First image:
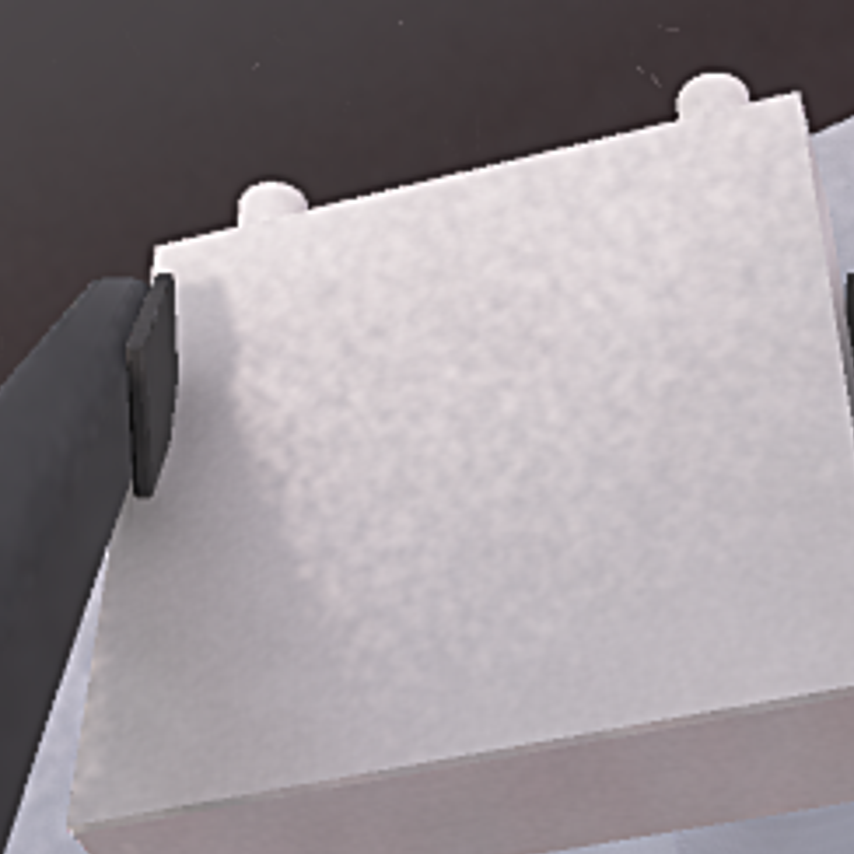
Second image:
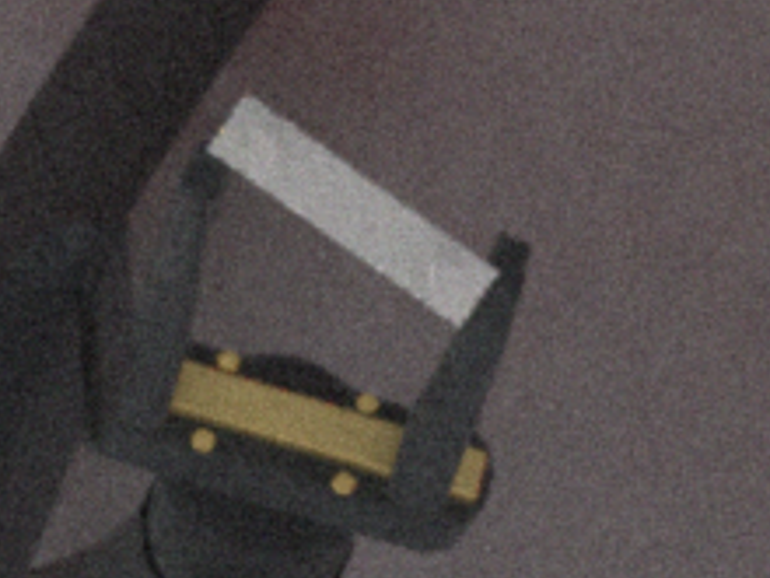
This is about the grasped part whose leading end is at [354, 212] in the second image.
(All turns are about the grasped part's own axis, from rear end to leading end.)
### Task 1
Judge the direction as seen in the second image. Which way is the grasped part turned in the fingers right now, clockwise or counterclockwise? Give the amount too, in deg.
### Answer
clockwise, 17.8 deg
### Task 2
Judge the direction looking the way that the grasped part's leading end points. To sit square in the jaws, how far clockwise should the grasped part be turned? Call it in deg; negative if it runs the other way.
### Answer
17.8
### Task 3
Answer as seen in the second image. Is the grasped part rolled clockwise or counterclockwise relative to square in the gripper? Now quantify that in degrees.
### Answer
clockwise, 17.8 deg
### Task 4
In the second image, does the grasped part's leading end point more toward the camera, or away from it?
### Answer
toward
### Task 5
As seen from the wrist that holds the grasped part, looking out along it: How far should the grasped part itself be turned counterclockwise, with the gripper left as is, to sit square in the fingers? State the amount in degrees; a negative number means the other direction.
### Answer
-17.8
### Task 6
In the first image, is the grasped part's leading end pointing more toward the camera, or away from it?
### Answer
away
